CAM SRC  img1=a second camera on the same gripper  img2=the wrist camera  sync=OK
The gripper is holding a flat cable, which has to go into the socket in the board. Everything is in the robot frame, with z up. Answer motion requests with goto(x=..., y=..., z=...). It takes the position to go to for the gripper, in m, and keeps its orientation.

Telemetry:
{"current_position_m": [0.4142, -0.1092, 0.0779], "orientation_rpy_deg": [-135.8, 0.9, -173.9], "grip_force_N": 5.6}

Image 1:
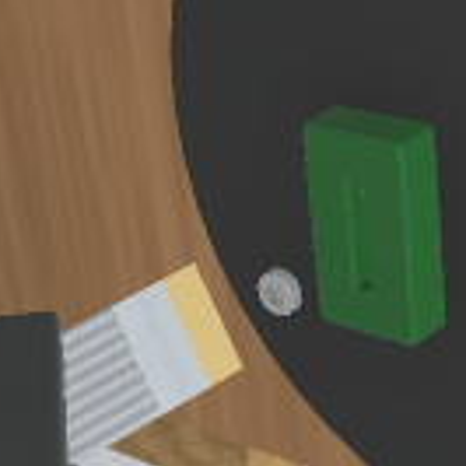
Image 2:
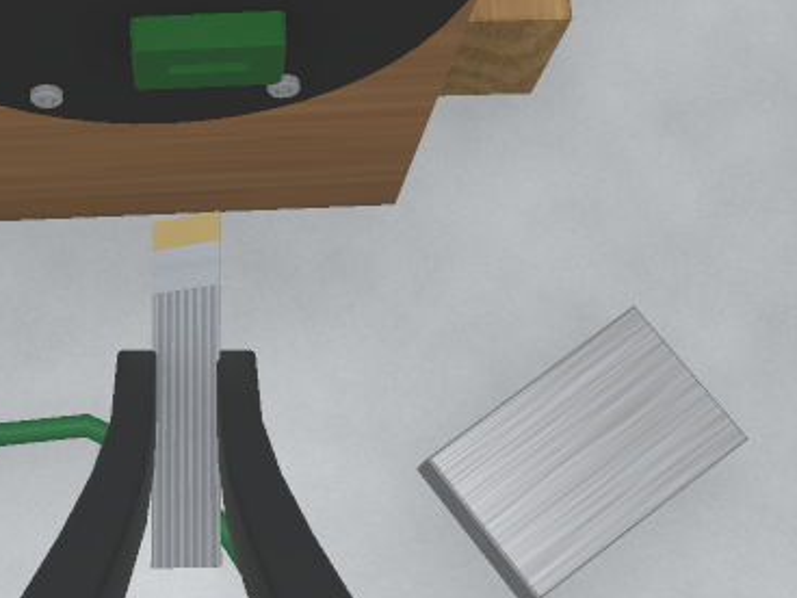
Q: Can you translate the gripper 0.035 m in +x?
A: goto(x=0.4492, y=-0.1092, z=0.0779)
